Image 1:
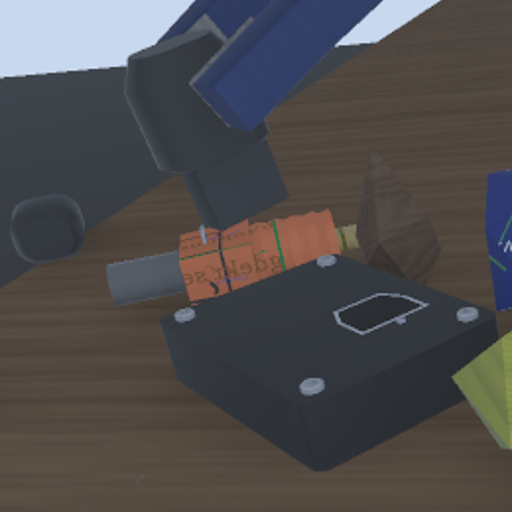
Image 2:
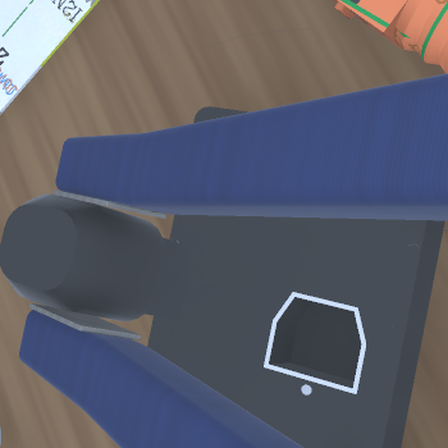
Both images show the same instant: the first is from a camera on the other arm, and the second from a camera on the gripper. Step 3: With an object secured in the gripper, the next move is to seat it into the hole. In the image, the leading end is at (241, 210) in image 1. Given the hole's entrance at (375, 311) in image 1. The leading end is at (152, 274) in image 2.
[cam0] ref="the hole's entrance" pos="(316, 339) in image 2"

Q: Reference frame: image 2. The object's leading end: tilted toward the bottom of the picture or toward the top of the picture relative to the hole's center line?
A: down
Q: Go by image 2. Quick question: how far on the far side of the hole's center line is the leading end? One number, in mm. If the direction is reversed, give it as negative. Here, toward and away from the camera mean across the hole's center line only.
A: +22
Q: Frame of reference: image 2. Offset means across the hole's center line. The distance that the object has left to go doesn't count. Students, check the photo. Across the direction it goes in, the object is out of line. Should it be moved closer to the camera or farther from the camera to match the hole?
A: Closer
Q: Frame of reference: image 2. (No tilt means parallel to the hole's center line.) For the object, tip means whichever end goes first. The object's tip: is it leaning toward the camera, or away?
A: toward
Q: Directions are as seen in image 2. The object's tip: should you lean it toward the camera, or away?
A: away
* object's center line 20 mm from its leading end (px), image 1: (202, 121)
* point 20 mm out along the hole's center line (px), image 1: (360, 230)
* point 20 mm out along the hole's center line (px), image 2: (284, 340)
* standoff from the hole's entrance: 31 mm
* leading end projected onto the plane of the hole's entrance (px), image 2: (214, 281)
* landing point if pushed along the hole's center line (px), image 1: (273, 341)
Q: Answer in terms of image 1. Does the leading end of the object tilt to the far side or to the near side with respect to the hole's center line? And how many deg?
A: 1° to the far side
